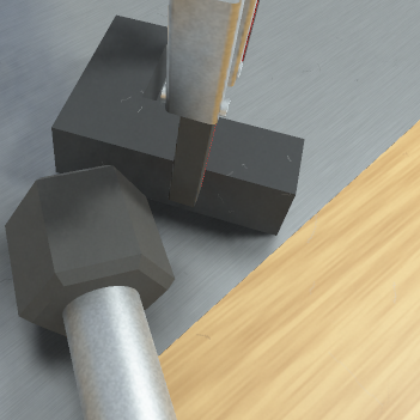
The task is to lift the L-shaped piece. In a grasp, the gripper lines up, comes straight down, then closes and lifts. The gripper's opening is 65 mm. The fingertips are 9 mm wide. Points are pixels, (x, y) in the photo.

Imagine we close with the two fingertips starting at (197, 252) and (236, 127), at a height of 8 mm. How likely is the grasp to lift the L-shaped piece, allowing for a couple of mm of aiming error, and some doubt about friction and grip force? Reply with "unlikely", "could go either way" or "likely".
likely
